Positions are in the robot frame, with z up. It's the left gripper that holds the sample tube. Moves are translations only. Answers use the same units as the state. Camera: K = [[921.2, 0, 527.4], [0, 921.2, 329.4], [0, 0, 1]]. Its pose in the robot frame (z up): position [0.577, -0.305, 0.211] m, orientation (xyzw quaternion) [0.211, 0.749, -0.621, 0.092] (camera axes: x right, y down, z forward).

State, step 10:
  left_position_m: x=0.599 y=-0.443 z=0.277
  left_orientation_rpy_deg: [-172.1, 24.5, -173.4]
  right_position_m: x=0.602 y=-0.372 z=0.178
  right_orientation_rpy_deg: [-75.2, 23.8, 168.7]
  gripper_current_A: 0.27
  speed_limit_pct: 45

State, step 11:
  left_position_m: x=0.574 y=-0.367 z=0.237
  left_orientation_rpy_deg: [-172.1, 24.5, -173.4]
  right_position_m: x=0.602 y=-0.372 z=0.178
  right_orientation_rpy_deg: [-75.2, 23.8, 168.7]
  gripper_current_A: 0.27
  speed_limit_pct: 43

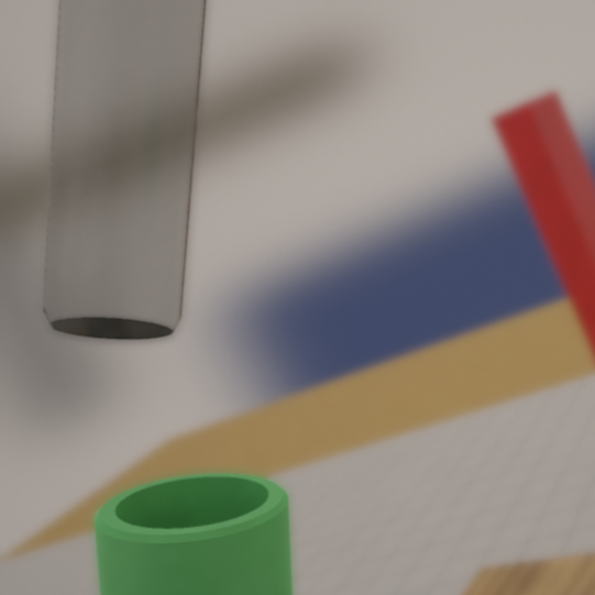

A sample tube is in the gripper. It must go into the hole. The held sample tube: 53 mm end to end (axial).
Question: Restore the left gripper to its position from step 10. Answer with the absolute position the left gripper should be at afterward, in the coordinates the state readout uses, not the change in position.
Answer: x=0.599 y=-0.443 z=0.277

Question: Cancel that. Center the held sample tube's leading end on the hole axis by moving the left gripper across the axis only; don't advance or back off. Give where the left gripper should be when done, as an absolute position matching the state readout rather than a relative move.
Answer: x=0.570 y=-0.370 z=0.236
